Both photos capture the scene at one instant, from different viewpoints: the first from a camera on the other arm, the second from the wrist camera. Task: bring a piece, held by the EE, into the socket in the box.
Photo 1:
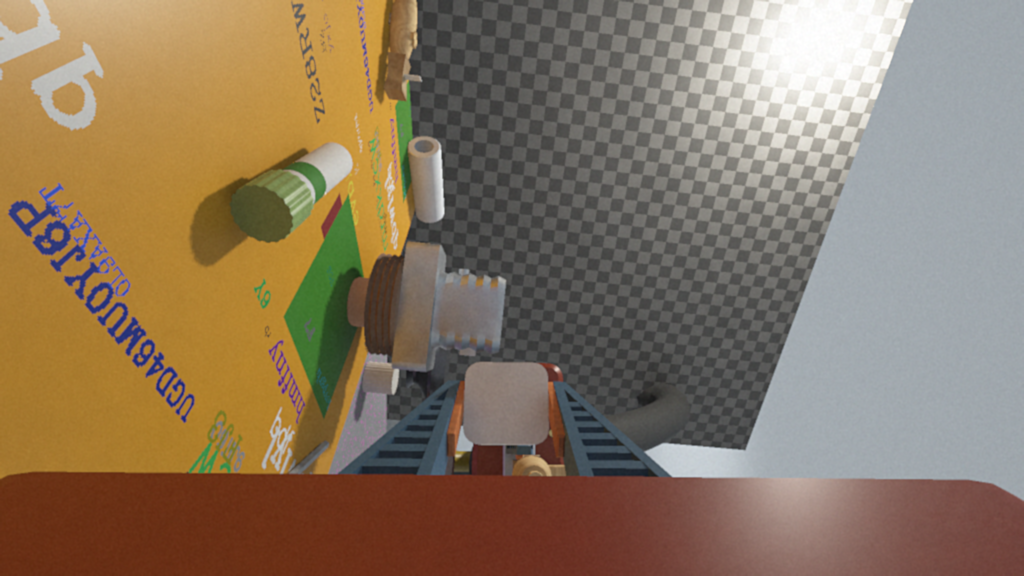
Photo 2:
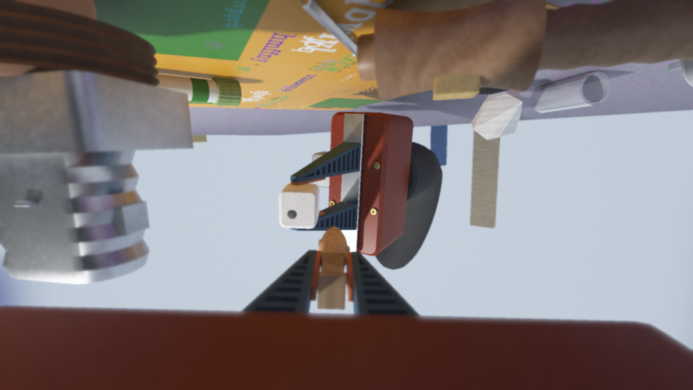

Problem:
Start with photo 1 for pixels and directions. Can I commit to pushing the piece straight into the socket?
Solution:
No. Move the piece 6.0 mm left and 22.5 mm up in the image. Then guide it straight in.
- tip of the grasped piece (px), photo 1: (535, 480)
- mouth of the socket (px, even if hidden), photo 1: (514, 398)
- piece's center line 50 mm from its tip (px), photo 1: (527, 472)
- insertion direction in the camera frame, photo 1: [0.01, -0.34, -0.94]
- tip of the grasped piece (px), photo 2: (334, 230)
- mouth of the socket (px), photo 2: (292, 214)
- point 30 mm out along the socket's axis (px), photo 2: (281, 233)
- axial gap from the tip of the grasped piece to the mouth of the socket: 6.1 mm
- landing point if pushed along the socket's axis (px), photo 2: (334, 226)
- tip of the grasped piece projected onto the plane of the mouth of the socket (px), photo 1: (537, 481)
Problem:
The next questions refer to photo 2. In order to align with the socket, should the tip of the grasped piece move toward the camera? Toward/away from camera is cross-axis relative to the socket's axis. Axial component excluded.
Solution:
yes
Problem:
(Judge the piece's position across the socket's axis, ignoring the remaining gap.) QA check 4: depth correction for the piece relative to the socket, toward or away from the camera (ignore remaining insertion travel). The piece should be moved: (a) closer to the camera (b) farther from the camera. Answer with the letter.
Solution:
a
